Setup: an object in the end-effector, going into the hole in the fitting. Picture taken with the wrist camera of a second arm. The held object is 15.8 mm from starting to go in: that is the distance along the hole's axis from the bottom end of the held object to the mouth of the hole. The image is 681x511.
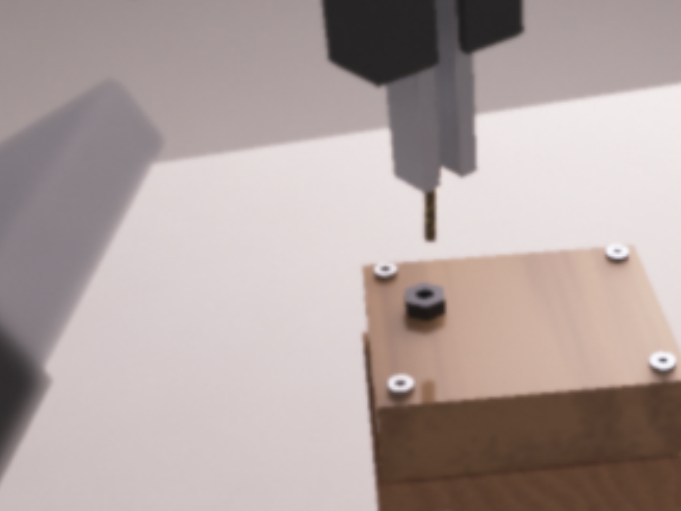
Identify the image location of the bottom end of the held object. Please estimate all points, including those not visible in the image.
(430, 239)
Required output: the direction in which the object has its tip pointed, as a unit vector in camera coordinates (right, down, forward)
[-0.04, 0.80, 0.59]
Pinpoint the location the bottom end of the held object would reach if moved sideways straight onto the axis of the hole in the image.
(421, 233)
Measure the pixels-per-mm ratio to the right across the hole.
4.3
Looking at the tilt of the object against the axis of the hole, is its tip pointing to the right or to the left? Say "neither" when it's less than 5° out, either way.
neither
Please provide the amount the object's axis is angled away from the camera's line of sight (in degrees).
62
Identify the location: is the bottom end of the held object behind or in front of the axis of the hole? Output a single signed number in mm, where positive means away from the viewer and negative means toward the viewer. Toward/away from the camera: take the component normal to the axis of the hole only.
-2.8
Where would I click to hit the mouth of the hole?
(424, 294)
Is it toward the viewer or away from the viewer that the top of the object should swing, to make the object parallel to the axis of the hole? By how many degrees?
2° toward
